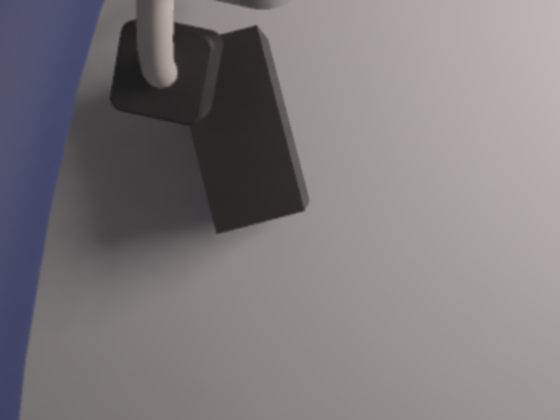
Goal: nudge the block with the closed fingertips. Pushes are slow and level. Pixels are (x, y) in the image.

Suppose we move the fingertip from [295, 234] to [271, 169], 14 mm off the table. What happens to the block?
It slides along with almost no turn.
